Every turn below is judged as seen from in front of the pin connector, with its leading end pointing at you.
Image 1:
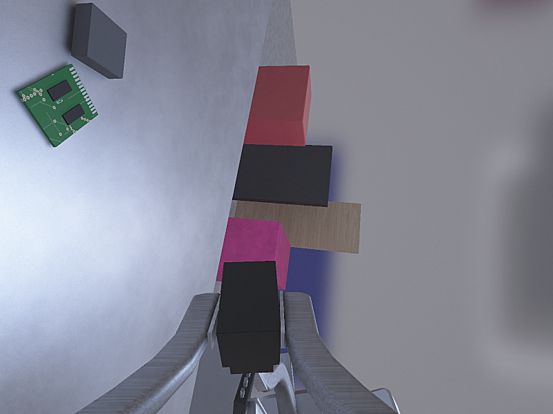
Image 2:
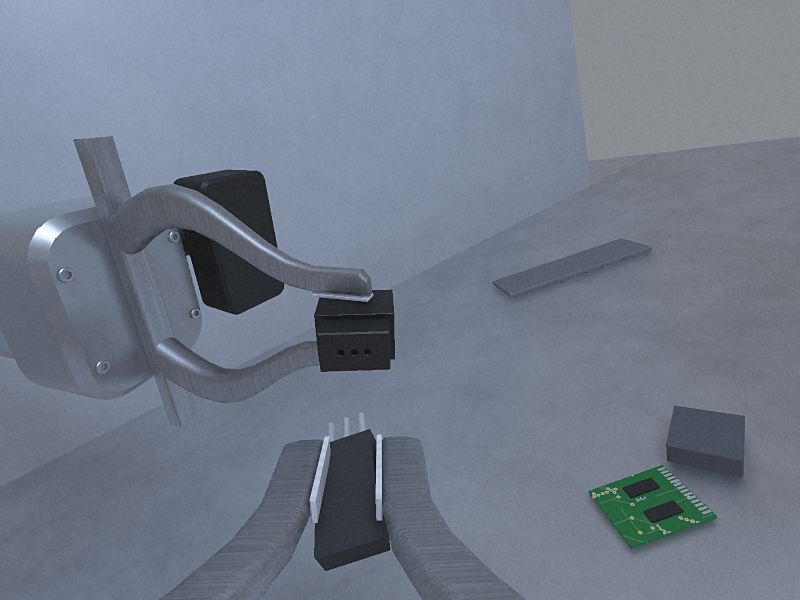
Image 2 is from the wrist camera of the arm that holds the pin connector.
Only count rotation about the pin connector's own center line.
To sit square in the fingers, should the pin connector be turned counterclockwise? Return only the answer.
yes
